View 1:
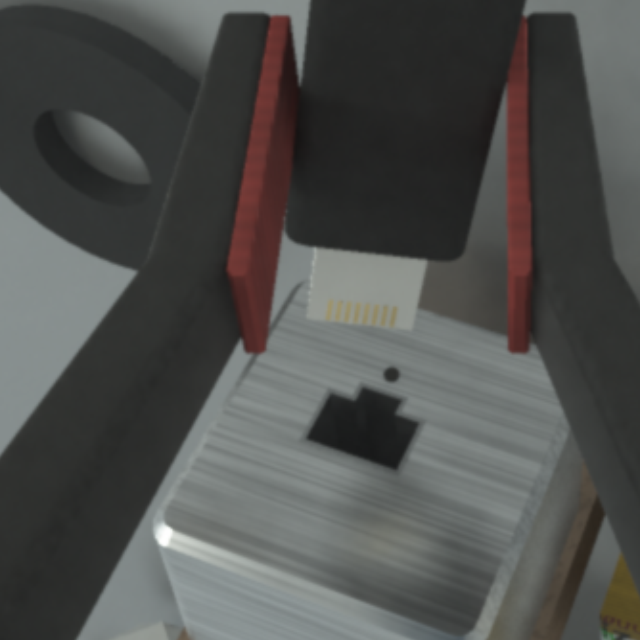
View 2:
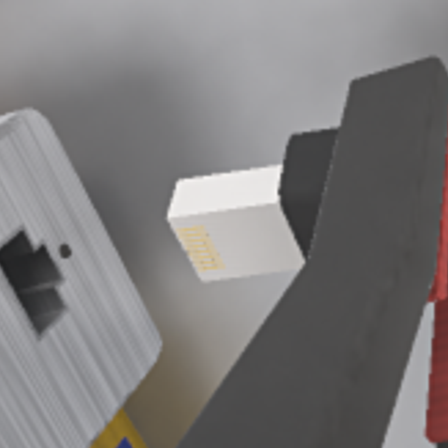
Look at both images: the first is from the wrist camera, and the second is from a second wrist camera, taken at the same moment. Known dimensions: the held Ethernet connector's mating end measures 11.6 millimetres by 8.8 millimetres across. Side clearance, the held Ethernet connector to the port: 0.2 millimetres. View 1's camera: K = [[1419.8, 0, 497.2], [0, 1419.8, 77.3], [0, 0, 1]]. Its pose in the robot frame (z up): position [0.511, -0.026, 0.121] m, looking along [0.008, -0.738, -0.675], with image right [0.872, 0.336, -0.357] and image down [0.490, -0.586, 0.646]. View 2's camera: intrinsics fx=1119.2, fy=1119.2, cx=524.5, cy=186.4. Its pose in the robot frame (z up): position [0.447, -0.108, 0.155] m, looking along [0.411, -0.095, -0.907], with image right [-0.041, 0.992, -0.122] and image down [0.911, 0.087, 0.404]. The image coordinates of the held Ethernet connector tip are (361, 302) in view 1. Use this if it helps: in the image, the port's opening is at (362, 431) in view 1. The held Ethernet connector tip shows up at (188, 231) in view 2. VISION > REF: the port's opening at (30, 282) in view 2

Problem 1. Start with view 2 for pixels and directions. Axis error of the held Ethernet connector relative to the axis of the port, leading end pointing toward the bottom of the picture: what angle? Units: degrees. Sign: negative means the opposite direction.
-7

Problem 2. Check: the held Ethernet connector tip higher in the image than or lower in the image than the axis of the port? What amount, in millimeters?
Higher, 0.9 mm

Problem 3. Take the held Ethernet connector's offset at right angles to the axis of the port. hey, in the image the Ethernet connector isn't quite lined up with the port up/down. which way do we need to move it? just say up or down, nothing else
down

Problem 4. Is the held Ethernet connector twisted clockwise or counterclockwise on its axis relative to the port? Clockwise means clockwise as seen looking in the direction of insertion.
Counterclockwise

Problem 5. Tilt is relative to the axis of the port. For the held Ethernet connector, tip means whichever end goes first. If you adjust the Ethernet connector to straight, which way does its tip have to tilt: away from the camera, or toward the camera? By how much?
Away from the camera, 8 degrees

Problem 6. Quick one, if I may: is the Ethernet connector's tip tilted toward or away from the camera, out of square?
Toward

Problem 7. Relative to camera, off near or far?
Far

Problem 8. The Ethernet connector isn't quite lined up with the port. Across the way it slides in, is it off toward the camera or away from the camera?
away
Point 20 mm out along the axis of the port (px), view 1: (350, 331)
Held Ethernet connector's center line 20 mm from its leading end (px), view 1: (383, 180)
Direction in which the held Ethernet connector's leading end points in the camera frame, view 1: [-0.17, 0.73, 0.66]
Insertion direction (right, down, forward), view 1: [0.00, 0.72, 0.69]
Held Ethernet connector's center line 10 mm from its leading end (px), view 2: (266, 220)
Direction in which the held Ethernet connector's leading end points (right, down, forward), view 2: [-0.98, 0.14, 0.10]
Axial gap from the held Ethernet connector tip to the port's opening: 21.8 mm
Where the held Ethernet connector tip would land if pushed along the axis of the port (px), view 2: (42, 271)
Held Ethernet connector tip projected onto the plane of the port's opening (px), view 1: (373, 412)
